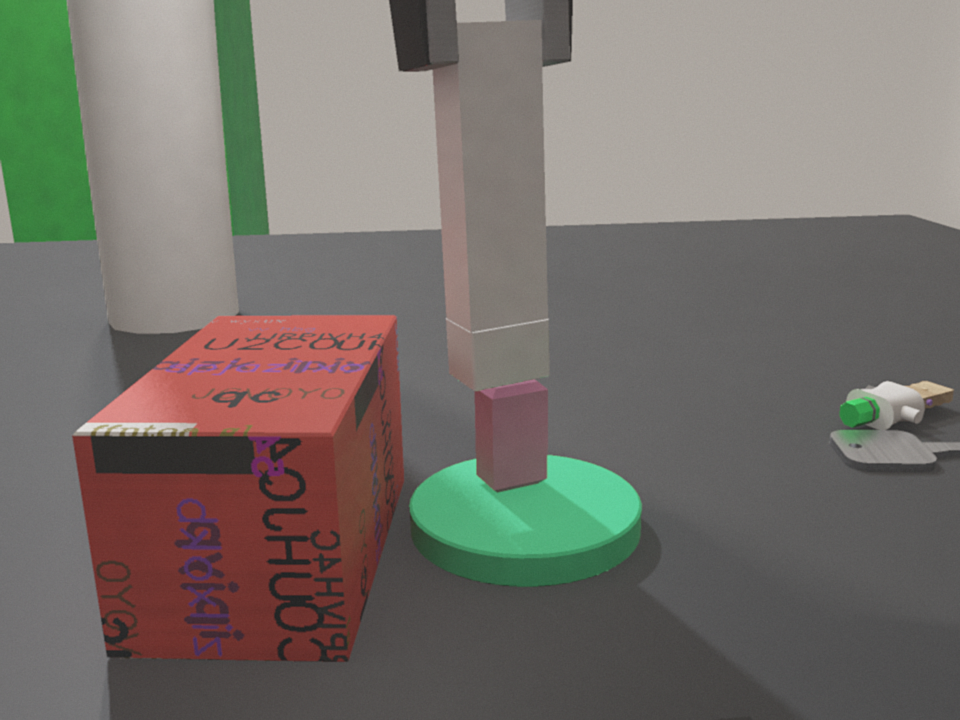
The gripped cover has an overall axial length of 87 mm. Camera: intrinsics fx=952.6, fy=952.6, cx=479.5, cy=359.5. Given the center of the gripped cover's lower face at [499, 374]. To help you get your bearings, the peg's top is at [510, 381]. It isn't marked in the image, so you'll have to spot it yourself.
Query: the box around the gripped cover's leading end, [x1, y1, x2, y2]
[447, 359, 551, 392]
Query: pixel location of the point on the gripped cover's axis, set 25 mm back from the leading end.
[495, 281]
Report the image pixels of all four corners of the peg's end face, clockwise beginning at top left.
[484, 381], [525, 374], [537, 381], [495, 388]
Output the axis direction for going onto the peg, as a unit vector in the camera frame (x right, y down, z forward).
[0.02, 0.95, 0.30]
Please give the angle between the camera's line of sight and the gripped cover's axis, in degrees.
71
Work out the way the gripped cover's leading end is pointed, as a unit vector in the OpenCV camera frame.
[0.04, 0.95, 0.31]
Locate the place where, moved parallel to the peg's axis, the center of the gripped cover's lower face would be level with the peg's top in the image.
[499, 383]
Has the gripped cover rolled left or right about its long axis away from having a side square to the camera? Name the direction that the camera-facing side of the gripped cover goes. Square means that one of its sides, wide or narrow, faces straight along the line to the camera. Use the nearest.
Right
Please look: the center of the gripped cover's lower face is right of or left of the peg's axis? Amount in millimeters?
3 mm left
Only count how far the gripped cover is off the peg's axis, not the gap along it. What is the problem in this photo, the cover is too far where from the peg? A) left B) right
A
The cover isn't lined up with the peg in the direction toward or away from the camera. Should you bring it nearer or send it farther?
Farther
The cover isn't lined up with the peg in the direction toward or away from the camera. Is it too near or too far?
Too near
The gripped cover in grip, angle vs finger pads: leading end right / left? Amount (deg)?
2° right
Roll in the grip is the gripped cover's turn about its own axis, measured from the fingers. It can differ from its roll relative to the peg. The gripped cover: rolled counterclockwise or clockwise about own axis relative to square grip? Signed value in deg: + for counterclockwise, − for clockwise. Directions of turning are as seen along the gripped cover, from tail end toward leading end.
0
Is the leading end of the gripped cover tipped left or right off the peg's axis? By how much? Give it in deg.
1° right
